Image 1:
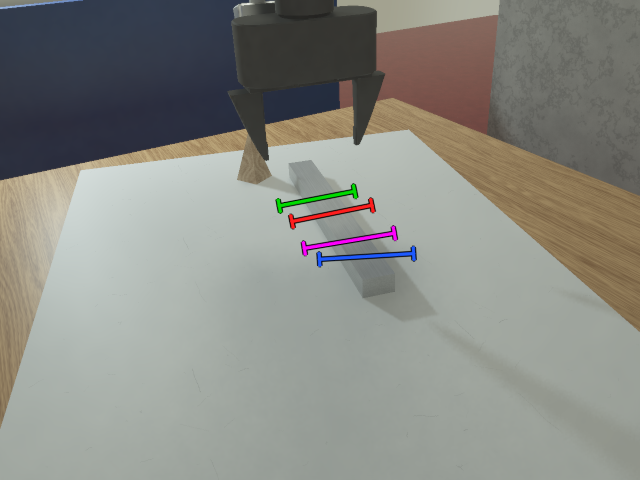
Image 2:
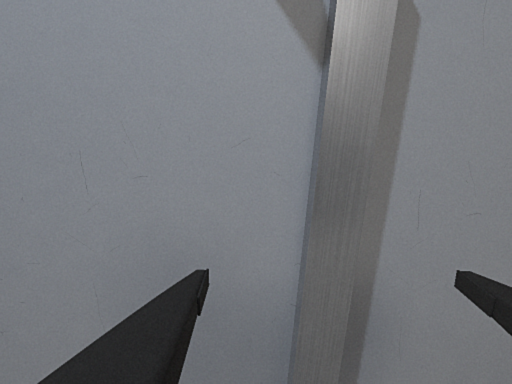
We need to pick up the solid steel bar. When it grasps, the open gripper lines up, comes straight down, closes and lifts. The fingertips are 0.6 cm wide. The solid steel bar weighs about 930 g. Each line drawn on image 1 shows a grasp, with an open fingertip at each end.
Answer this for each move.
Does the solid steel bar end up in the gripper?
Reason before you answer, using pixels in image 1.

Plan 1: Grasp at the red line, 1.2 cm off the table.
Open fingertips: (291, 221) and (371, 205)
Way in: clear.
The fingers overlap it by 0.5 cm from their tips.
Width at the pads: 2.7 cm
Once gripped, the pads press on it head-on.
Weight: about 930 g
Center of mass: (332, 216), 0.1 cm horizontally from the middle of where it's gripped
The pads can hold that.
Answer: Yes.
